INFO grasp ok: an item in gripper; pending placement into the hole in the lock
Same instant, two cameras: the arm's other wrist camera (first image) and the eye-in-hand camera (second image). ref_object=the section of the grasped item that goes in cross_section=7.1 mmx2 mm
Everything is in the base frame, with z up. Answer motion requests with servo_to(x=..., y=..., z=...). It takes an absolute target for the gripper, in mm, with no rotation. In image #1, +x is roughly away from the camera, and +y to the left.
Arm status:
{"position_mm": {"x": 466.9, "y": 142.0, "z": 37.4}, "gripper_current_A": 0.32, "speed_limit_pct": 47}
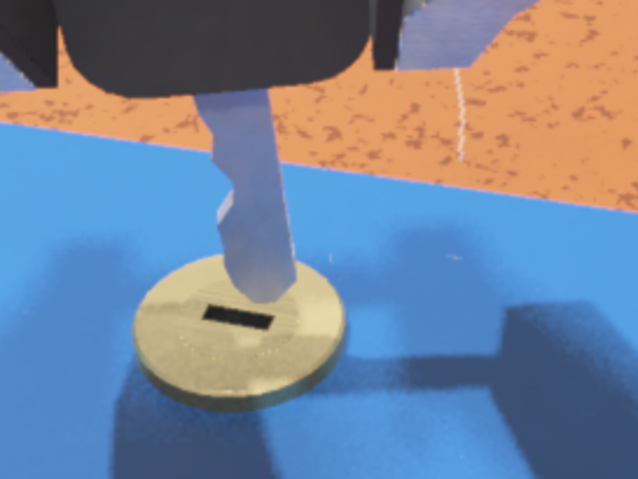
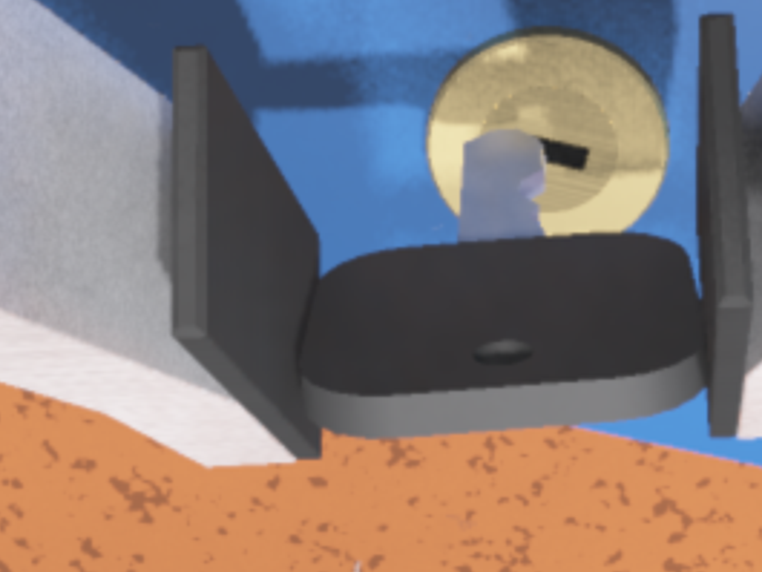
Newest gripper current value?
0.32 A
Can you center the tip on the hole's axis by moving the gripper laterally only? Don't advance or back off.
servo_to(x=471.6, y=145.3, z=37.4)
